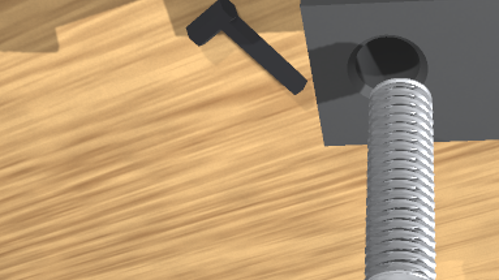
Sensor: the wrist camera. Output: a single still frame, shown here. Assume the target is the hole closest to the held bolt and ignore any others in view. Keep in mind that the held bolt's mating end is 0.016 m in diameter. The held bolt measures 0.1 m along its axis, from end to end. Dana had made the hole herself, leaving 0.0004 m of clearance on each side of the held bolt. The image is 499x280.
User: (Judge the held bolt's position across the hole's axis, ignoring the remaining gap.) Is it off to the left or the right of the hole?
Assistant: right

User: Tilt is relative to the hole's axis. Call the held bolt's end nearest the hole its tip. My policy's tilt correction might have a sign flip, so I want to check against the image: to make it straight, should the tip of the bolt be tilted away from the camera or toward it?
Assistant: The tip should be tilted away from the camera.

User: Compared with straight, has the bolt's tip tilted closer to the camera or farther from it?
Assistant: Closer to the camera.

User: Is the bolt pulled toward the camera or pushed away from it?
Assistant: pulled
